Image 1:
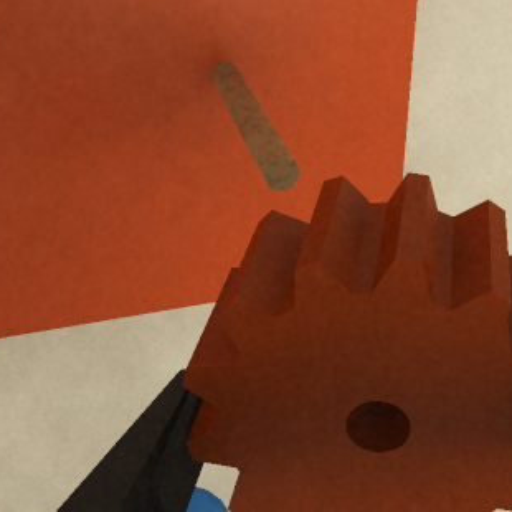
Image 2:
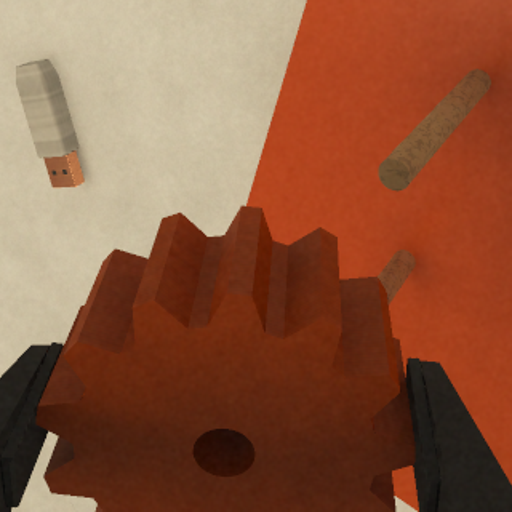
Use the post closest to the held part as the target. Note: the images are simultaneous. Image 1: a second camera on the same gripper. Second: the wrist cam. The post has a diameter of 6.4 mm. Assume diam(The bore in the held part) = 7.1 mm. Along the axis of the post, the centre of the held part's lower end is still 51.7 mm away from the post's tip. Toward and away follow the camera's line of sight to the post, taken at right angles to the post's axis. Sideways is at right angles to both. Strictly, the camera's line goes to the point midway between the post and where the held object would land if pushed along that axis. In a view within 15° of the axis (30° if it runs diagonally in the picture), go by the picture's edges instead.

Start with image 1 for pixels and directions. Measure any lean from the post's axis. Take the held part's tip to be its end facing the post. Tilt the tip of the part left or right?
Left
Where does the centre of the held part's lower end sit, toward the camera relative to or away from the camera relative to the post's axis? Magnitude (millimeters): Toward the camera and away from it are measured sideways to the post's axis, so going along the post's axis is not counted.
toward, 3 mm
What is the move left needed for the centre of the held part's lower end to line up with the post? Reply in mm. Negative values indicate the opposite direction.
3
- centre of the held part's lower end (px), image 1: (392, 319)
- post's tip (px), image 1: (282, 175)
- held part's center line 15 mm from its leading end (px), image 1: (380, 410)
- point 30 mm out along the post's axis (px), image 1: (330, 259)
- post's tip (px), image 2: (394, 174)
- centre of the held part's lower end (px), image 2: (237, 346)
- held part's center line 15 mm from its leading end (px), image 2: (226, 437)
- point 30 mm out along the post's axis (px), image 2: (324, 252)
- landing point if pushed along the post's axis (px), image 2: (381, 187)
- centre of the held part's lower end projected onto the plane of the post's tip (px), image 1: (290, 155)
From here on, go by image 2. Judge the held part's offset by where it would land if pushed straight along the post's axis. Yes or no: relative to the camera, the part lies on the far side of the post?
Yes
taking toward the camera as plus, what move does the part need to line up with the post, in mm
+4 mm
